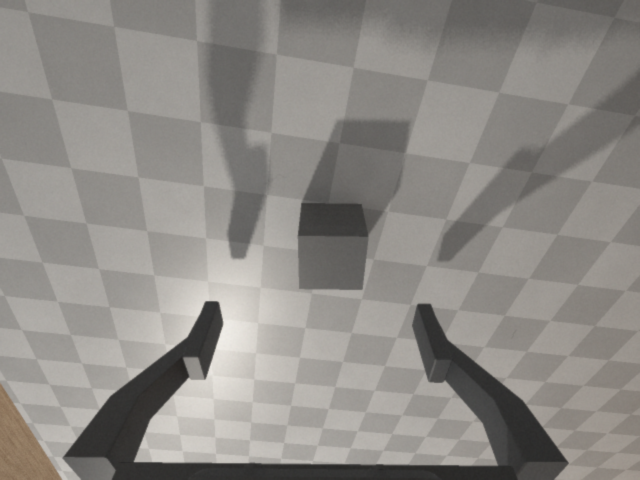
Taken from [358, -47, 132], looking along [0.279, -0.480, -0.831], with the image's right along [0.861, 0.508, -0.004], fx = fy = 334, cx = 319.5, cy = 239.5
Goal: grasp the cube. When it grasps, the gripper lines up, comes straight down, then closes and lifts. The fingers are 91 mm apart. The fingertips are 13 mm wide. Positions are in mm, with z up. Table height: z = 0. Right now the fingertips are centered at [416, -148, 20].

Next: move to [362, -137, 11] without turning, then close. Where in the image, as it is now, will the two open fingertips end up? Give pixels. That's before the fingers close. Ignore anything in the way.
[119, 235] and [329, 238]

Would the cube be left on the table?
Yes.
